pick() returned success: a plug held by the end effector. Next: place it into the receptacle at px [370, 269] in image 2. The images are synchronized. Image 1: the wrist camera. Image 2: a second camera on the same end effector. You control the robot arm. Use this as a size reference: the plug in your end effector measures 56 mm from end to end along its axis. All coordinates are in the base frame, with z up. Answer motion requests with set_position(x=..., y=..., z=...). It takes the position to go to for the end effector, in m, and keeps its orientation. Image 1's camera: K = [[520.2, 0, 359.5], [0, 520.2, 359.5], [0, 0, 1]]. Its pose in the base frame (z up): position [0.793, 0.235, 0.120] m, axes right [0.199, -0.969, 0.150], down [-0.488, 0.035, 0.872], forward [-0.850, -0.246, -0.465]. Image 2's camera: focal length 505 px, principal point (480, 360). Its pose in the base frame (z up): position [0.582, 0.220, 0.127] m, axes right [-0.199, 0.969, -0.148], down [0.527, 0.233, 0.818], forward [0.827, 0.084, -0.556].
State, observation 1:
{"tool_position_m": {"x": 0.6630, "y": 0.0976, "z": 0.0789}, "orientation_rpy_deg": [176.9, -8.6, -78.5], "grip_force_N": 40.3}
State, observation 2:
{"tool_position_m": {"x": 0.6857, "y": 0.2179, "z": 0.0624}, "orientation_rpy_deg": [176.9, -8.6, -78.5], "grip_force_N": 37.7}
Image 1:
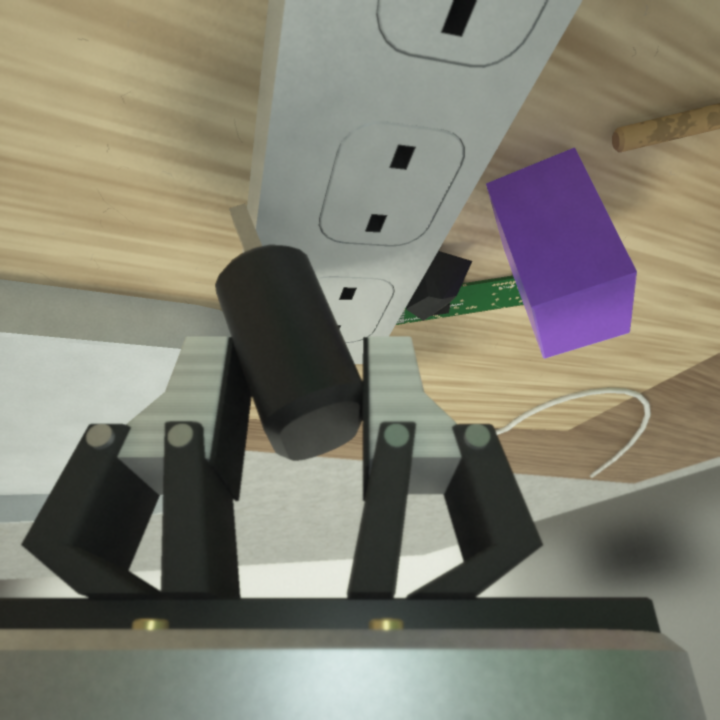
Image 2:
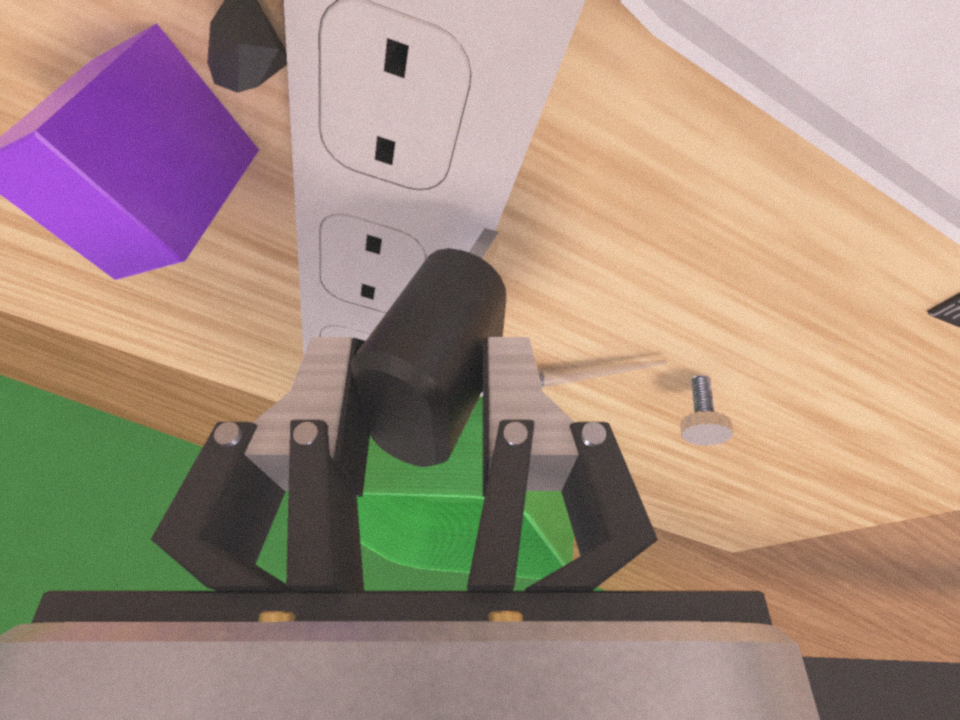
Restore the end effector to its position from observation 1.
set_position(x=0.6630, y=0.0976, z=0.0789)

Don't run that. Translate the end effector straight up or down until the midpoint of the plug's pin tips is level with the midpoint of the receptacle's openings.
set_position(x=0.6857, y=0.2179, z=0.0596)

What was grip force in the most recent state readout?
37.7 N

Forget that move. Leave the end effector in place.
set_position(x=0.6857, y=0.2179, z=0.0624)
